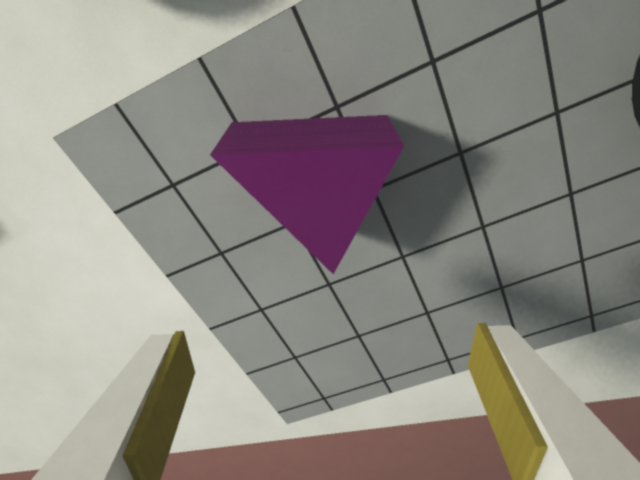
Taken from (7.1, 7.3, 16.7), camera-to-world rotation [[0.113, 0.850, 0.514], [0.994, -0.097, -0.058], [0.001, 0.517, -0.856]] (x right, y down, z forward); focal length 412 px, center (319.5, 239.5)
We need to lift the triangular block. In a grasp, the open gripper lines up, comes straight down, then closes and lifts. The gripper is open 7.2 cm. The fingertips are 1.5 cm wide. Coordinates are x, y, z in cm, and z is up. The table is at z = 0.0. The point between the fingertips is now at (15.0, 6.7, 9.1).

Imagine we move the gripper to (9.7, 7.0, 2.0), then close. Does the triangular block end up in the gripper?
No.

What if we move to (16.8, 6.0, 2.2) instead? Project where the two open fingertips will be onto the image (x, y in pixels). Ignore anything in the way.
(230, 262) and (399, 258)

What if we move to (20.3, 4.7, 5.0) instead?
(205, 373) and (380, 369)

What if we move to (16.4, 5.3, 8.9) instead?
(158, 386) and (414, 380)

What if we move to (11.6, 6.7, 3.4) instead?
(209, 151) and (424, 144)

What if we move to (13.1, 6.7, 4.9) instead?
(210, 212) and (433, 205)

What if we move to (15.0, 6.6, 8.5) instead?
(193, 333) and (459, 326)

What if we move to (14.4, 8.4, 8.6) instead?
(254, 316) and (534, 309)
